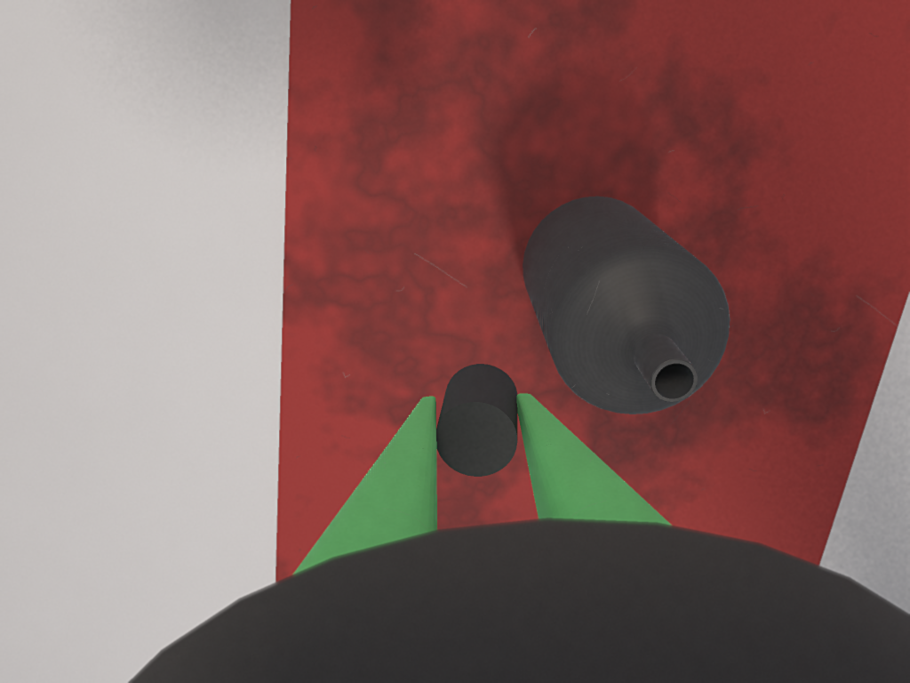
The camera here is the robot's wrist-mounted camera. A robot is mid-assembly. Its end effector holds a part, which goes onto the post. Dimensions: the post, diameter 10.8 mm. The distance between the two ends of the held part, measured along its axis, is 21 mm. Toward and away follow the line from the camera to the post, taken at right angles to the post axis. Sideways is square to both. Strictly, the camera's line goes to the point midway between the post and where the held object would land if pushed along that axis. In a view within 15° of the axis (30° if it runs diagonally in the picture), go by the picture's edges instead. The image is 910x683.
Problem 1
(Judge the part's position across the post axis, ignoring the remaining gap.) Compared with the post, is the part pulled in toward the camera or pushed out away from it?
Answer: Pulled in
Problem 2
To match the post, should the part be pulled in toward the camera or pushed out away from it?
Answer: Pushed out
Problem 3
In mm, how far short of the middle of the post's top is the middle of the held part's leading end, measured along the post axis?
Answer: 9.0 mm
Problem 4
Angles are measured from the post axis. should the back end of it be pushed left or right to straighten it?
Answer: right
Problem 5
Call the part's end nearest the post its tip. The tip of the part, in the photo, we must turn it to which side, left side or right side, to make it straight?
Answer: left
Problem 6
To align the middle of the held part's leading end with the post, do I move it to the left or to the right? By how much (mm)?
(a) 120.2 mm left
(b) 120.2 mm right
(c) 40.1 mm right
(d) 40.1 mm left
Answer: c
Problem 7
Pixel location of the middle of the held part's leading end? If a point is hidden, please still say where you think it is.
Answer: [481, 397]
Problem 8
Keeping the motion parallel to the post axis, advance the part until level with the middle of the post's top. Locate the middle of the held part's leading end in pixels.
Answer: [479, 380]
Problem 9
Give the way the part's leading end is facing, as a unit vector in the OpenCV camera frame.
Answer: [0.08, -0.32, 0.94]
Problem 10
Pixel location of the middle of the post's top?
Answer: [674, 381]
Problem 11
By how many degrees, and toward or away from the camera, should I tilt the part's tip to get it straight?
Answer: 4 degrees, toward the camera.
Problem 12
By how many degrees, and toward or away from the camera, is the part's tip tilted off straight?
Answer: 4 degrees, away from the camera.
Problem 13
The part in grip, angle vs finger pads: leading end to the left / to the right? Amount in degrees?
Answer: 6° right
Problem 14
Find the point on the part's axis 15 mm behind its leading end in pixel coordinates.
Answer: [477, 427]
